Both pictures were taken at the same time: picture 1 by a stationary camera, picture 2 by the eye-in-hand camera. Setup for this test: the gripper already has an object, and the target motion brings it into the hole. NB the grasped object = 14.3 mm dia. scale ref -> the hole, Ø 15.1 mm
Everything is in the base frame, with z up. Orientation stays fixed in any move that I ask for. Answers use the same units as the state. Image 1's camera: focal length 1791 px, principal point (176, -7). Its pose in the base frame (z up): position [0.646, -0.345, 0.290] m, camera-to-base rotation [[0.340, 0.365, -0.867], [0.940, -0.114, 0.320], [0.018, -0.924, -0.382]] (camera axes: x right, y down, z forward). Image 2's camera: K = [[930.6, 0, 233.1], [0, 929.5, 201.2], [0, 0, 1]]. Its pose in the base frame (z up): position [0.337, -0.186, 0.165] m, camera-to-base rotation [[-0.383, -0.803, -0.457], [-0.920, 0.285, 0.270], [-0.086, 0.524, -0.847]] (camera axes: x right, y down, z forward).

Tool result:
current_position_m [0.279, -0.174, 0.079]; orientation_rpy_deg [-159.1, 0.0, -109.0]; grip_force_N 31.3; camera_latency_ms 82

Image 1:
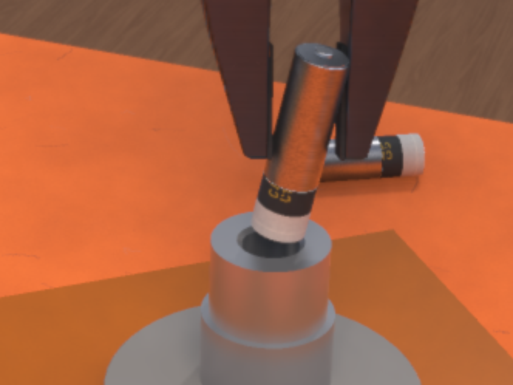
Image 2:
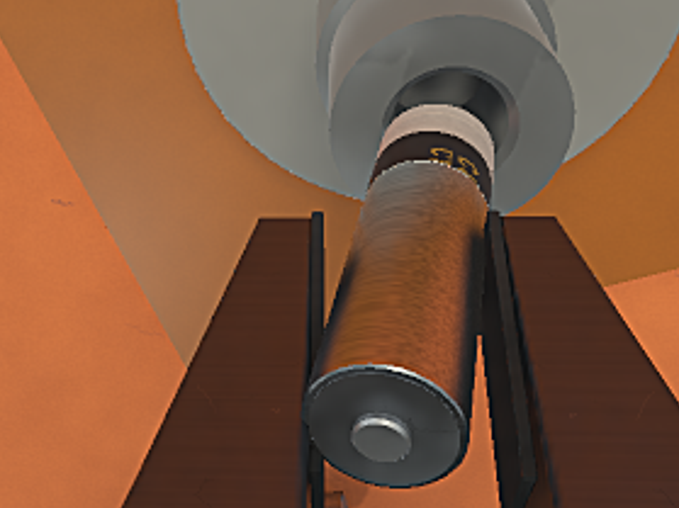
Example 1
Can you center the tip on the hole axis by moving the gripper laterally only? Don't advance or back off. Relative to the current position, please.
[0.001, -0.002, 0.000]

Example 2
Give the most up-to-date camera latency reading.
82 ms
